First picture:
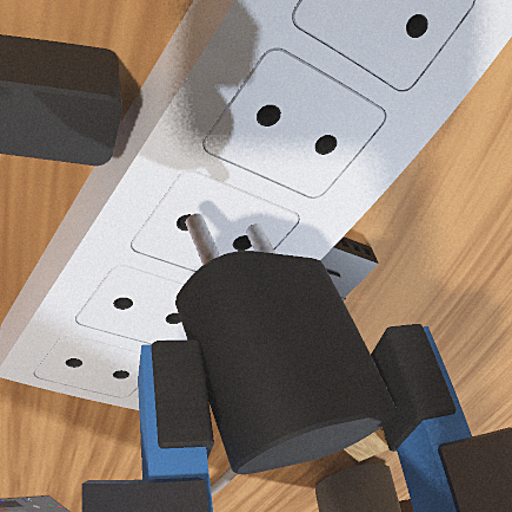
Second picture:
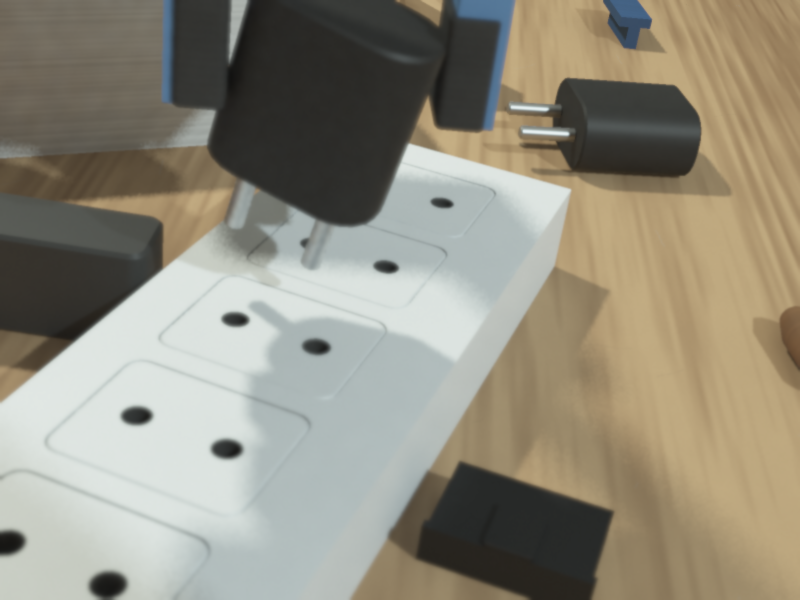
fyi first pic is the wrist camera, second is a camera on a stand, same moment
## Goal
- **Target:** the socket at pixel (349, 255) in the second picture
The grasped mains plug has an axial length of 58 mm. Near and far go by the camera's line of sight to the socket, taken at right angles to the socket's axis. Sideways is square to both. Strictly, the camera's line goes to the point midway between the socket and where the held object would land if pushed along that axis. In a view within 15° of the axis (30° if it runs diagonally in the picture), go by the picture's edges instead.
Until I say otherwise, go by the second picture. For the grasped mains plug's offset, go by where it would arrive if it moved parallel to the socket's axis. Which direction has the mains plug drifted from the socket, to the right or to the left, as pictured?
It has drifted to the left.
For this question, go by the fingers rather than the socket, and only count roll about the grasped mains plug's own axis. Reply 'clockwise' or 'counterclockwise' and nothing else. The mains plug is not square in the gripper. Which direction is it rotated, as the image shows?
clockwise
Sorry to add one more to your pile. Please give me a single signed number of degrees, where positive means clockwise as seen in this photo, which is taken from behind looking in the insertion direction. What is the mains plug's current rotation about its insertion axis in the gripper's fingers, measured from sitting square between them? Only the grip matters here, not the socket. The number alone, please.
25
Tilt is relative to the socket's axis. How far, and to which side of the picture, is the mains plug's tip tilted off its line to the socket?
12° to the left
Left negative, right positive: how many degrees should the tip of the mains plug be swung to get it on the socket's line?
12°
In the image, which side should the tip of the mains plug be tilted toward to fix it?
Right
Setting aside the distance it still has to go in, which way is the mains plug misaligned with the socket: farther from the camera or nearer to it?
Nearer
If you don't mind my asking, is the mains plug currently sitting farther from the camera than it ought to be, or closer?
closer
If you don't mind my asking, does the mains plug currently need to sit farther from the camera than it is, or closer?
farther
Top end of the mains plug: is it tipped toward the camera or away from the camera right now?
toward
